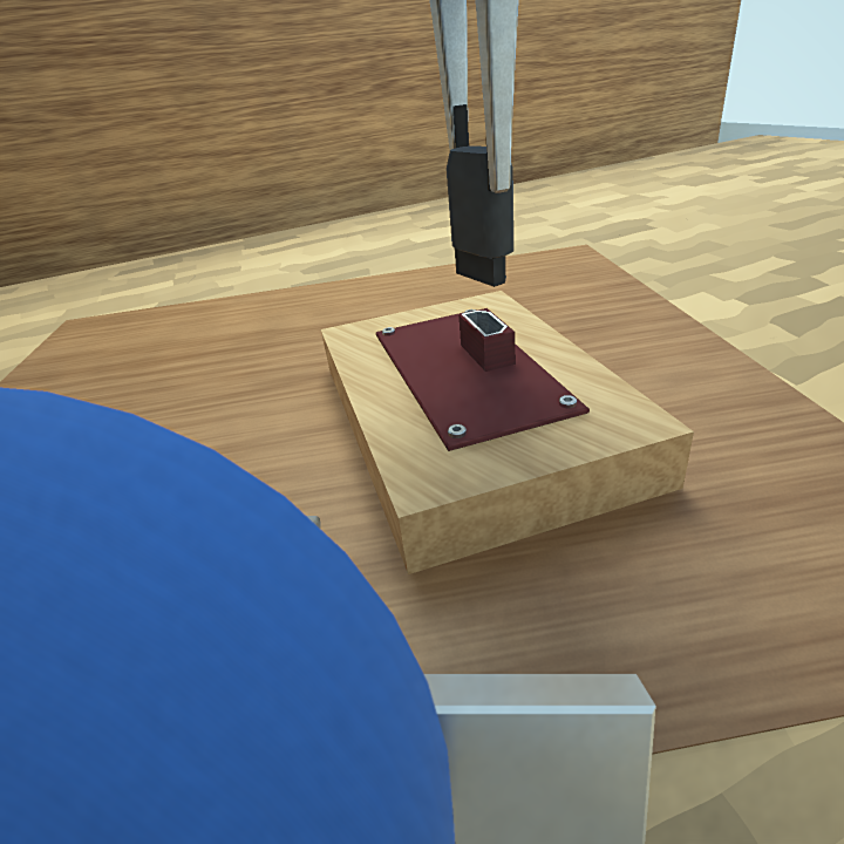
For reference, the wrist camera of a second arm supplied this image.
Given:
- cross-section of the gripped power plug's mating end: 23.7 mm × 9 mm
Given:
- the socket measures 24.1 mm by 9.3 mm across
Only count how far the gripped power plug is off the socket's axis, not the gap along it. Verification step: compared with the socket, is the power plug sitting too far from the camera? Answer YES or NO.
NO
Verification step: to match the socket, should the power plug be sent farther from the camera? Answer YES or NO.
YES
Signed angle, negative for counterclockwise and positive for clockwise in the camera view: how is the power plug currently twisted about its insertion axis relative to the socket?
-16°
